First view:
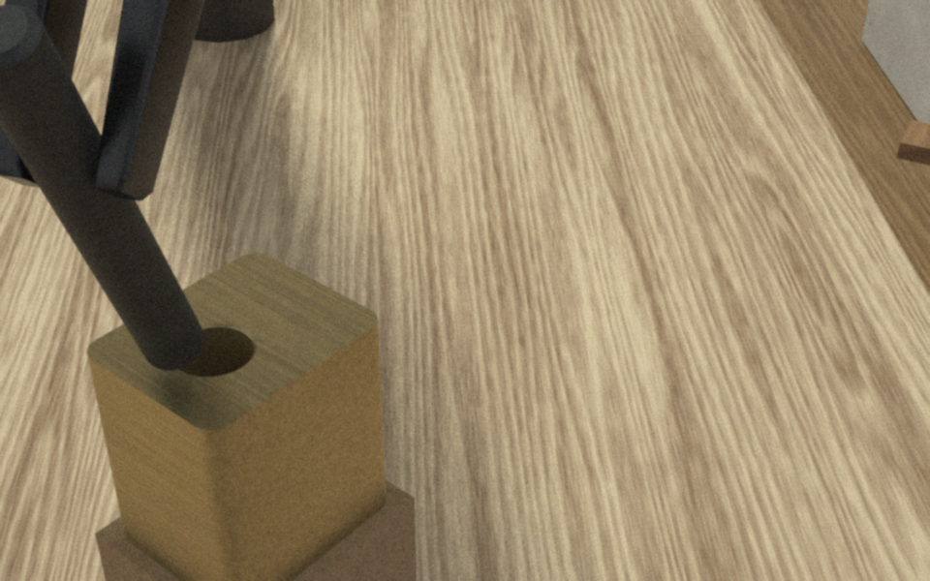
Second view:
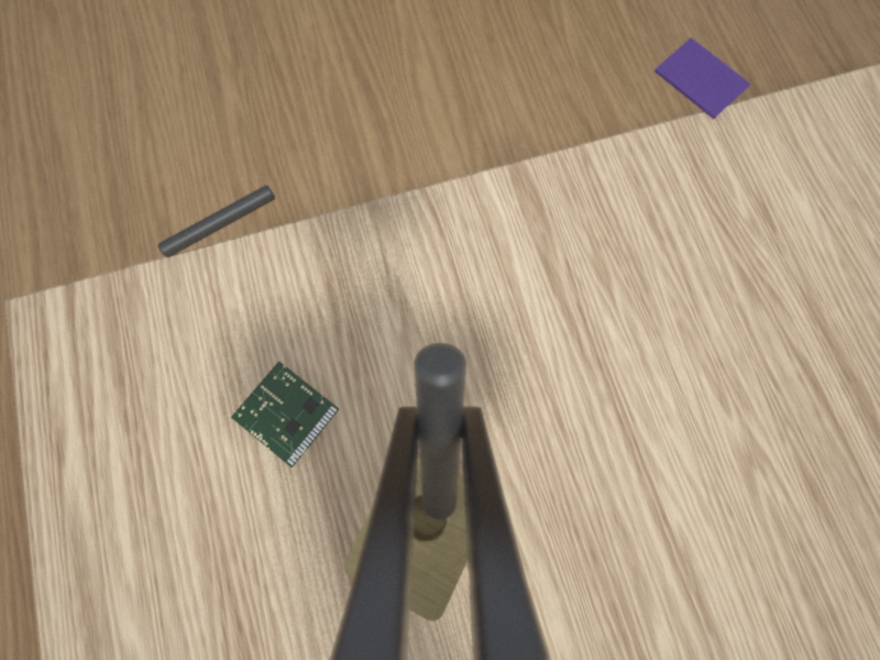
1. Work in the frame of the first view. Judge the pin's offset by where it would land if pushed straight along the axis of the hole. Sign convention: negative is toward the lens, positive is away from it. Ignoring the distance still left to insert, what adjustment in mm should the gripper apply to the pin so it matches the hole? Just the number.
1.6
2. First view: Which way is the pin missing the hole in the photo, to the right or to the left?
It's missing it to the left.
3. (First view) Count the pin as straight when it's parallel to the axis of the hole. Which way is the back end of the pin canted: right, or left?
It's canted left.
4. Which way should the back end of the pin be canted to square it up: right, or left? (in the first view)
It should be canted right.
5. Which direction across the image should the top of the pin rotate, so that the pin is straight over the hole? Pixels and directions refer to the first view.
Right
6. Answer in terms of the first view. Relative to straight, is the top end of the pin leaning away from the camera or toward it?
It leans 21.2 degrees toward the camera.
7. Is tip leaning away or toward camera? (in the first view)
away
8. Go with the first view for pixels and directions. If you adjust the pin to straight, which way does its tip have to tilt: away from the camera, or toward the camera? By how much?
Toward the camera, 21.2 degrees
